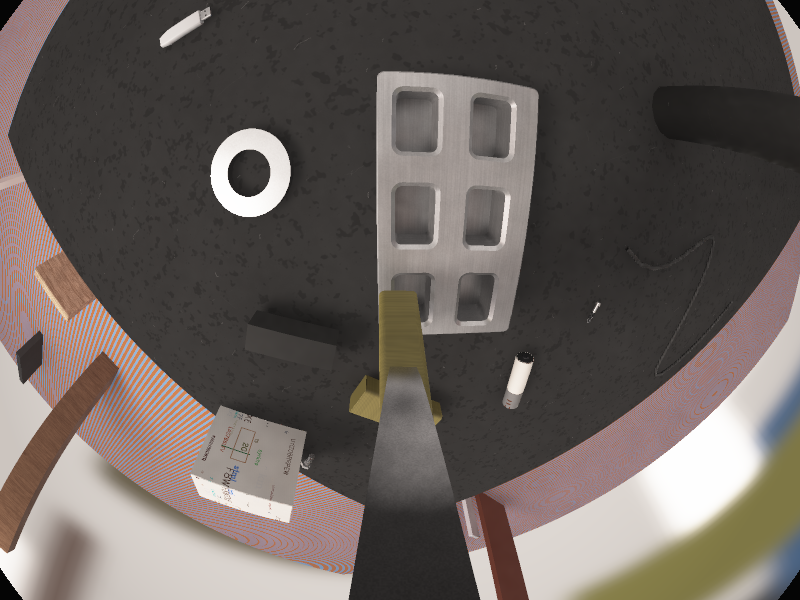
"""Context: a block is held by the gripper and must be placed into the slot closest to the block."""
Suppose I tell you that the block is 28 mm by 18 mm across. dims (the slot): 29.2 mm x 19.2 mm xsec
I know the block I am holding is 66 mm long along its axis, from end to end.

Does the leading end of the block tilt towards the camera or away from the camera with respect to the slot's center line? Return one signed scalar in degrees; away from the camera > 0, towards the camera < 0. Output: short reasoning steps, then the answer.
Leading end at (397, 311)
30 mm back along its center line: (400, 360)
If it were straight, that would be at (400, 348)
The difference has a component of 13.3 px away from the camera
At about 1.84 px/mm, that's 13.3 / 1.84 = 7.2 mm
Its back end leans asin(7.2 / 30) = 14° that way, so its leading end points towards the camera
Final answer: -14
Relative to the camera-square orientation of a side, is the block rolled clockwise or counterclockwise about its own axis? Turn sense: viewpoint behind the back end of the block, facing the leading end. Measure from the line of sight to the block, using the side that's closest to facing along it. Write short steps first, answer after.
Across its leading end, its midline runs from (378, 311) to (414, 311)
Square to the camera, that would run from (379, 313) to (414, 310)
So it's rolled about 5° clockwise
Final answer: clockwise
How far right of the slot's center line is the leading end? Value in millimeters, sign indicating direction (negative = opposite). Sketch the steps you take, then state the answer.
Leading end at (397, 311), slot at (412, 301)
Gap along the axis ≈ 11.1 mm
Pushed straight in, it lands at (396, 301)
Its miss has a component of 16.4 px left
Scale that way ≈ 1.88 px/mm
Offset = 16.4 / 1.88 = 8.7 mm
Final answer: -8.7
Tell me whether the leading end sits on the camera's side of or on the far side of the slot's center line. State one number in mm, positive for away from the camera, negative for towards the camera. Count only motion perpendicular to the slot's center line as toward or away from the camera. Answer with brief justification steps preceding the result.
Leading end at (397, 311), slot at (412, 301)
Gap along the axis ≈ 11.1 mm
Pushed straight in, it lands at (396, 301)
Its miss has a component of 2.5 px towards the camera
Scale that way ≈ 1.65 px/mm
Offset = 2.5 / 1.65 = 1.5 mm
Final answer: -1.5
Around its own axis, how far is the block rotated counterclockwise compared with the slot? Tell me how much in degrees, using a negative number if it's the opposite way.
-1
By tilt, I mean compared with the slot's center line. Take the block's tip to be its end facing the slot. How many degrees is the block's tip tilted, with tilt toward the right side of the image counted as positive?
2°
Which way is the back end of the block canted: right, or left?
It's canted left.
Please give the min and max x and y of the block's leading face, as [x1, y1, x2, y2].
[378, 290, 417, 330]
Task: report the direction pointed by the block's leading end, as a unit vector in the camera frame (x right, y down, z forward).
[-0.05, -0.67, 0.74]
